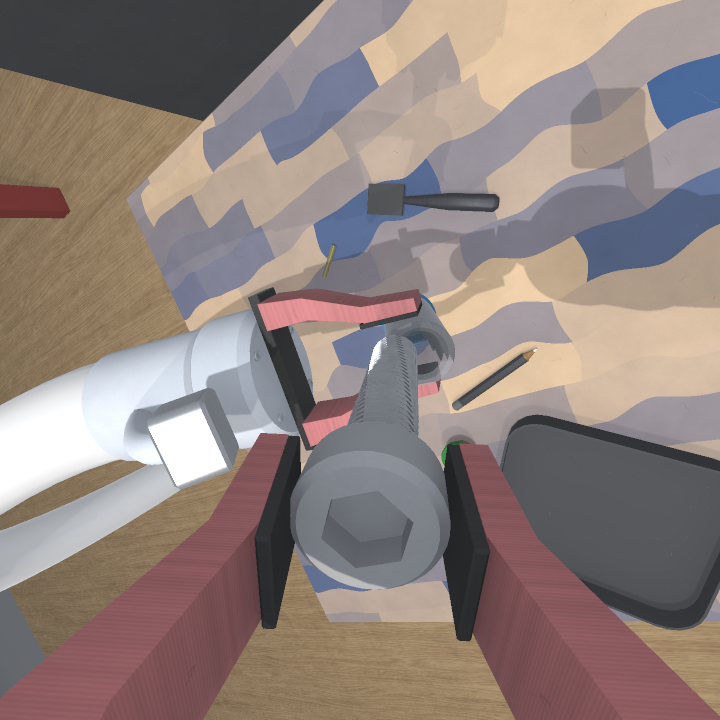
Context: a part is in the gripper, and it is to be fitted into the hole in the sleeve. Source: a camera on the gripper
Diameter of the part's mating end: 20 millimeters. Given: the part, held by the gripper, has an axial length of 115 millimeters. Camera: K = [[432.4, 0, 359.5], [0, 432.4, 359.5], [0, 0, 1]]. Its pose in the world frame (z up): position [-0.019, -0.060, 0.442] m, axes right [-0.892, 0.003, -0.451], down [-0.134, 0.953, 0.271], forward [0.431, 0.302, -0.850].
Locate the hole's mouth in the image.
(420, 354)

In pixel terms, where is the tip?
(395, 355)

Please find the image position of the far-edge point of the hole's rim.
(425, 375)

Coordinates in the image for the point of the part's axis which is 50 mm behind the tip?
(388, 398)

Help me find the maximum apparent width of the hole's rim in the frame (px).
46 px

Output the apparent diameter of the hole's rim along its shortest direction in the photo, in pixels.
43 px

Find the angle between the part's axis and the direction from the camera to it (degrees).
17 degrees

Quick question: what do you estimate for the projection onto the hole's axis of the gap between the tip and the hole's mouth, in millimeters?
2 mm

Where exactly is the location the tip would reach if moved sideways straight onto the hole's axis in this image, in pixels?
(421, 356)

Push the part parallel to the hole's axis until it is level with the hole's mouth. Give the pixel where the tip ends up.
(394, 354)

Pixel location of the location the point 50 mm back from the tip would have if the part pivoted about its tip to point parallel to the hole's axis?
(401, 400)

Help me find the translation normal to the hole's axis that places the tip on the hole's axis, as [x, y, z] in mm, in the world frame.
[-10.5, 0.0, -4.8]

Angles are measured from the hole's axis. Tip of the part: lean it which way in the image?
Left

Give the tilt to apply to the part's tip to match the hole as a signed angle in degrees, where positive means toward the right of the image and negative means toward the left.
-5°

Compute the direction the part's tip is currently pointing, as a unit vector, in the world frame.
[0.34, 0.01, -0.94]

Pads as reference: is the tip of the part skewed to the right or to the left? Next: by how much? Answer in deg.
right, 5 degrees

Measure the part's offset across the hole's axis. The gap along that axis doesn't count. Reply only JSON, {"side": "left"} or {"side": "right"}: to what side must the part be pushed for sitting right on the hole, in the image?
{"side": "right"}

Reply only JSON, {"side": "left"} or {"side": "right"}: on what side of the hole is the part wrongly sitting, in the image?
{"side": "left"}

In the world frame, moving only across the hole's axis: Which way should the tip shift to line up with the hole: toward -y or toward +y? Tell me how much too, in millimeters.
0 mm

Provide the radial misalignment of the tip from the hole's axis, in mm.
12 mm
